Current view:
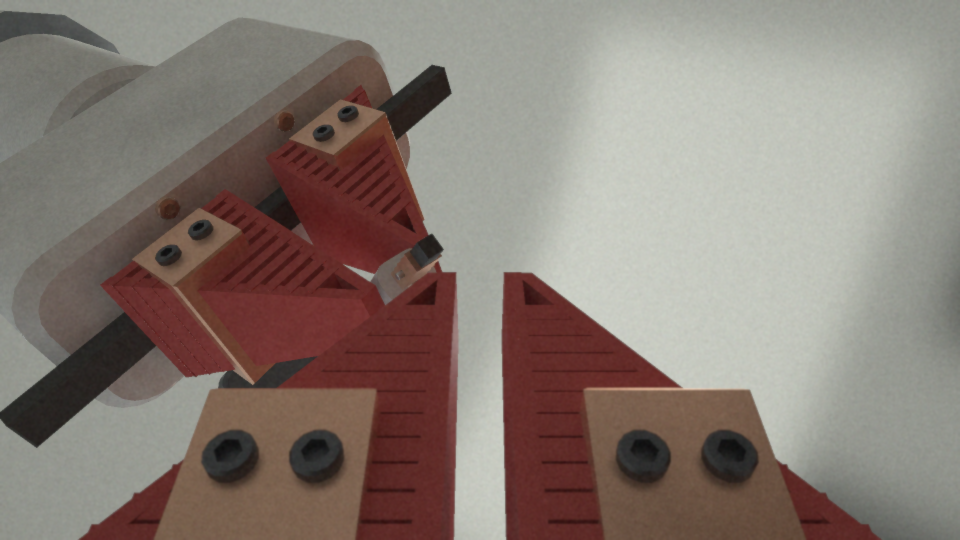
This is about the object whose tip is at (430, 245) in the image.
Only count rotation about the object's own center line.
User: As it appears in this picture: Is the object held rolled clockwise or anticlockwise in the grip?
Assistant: Clockwise
